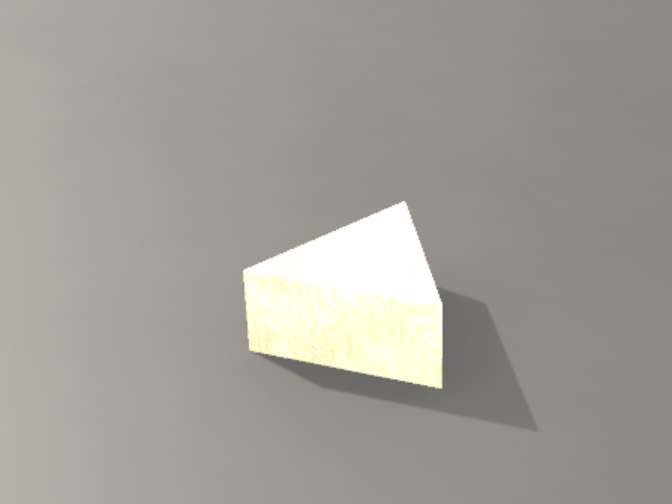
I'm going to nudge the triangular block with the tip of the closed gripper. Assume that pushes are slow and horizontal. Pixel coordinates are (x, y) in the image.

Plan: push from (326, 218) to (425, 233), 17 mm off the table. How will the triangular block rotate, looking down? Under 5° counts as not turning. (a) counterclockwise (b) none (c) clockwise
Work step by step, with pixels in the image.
In the image, it goes mostly right.
The center of mass is at (364, 297). Projected to the push's height, it's at (364, 280).
The push's line passes above the center of mass.
Pushing right, above the center of mass, turns it clockwise.
Answer: c
